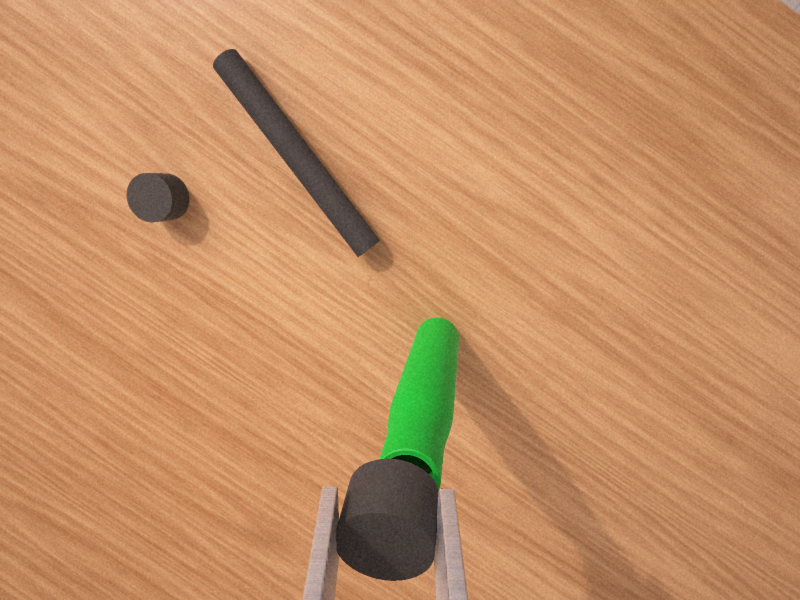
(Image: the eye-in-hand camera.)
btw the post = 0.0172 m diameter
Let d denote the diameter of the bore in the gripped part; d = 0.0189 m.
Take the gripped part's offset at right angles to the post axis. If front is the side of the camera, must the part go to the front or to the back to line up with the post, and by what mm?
To the front, 0.7 mm.
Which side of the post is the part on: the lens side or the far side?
the far side
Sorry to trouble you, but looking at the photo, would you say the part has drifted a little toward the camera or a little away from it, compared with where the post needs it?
away
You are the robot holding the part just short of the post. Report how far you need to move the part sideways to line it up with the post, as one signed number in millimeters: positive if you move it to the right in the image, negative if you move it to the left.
+2.6 mm
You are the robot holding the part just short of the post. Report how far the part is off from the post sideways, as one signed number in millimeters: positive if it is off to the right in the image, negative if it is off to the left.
-2.6 mm
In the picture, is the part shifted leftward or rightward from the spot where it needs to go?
It's shifted leftward.
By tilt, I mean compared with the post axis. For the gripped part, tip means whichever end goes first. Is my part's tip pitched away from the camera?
No.
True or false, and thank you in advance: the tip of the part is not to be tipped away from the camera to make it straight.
False
